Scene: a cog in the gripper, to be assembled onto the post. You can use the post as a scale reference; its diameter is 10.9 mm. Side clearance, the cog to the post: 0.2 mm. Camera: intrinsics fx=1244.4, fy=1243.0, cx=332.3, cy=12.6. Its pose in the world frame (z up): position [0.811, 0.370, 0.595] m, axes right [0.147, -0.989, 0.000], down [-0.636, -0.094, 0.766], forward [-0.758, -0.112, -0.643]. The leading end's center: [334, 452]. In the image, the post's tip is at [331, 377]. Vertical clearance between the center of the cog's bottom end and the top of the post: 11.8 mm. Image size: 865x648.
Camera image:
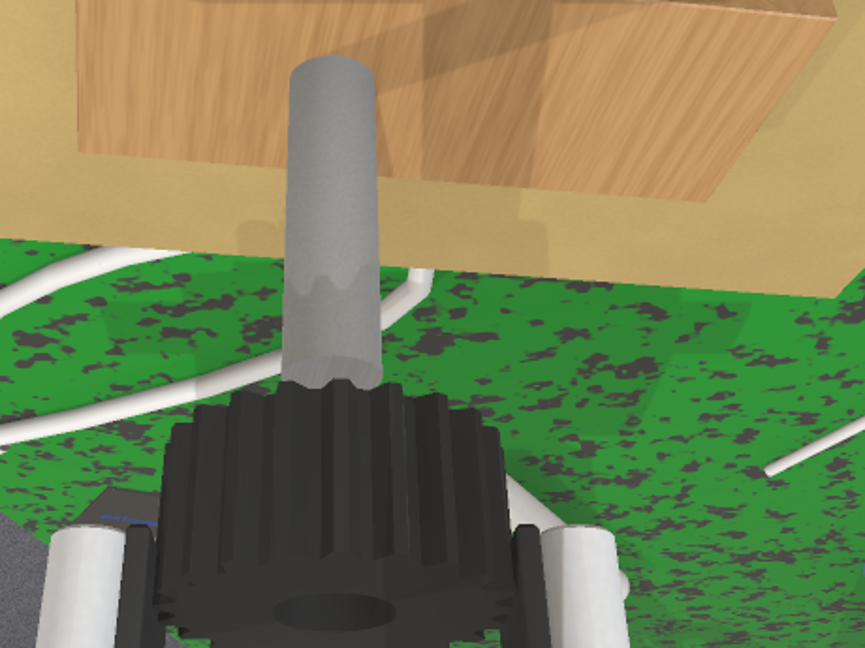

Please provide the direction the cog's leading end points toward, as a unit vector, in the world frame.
[-0.03, 0.00, -1.00]
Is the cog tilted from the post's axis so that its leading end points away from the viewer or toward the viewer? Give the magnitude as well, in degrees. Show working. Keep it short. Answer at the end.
If it were straight, the cog would be seen about 69° from end-on
It's seen about 68° from end-on
Its rear end leans 69 - 68 = 1° toward the viewer, so its leading end points away from the viewer
So: away, 1°
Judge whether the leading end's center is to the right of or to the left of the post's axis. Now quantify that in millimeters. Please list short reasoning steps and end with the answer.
Leading end at [334, 452], post at [331, 377]
Gap along the axis ≈ 11.8 mm
Pushed straight on, it lands at [334, 337]
Its miss has a component of 2.3 px to the right
Scale that way ≈ 9.61 px/mm
Offset = 2.3 / 9.61 = 0.2 mm
So: right, 0.2 mm
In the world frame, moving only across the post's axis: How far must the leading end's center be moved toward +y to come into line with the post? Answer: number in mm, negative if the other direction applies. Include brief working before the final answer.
Move to the right ≈ -0.2 mm, along [0.15, -0.99, 0.00]
Move away from the viewer ≈ 9.7 mm, along [-0.99, -0.15, 0.00]
y: -0.2 × -0.99 + 9.7 × -0.15 = -1.3 mm
So: -1.3
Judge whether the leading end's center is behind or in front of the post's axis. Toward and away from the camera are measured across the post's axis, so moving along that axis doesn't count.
in front
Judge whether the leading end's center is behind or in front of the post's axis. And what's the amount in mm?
in front, 9.7 mm
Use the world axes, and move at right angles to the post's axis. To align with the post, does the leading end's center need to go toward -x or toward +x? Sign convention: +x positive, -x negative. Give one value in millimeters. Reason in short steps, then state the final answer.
Move to the right ≈ -0.2 mm, along [0.15, -0.99, 0.00]
Move away from the viewer ≈ 9.7 mm, along [-0.99, -0.15, 0.00]
x: -0.2 × 0.15 + 9.7 × -0.99 = -9.6 mm
So: -9.6
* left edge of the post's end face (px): [281, 377]
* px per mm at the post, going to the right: 9.3
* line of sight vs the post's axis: 66°
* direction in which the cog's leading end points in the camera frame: [0.00, -0.75, 0.66]
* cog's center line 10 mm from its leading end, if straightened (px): [334, 563]
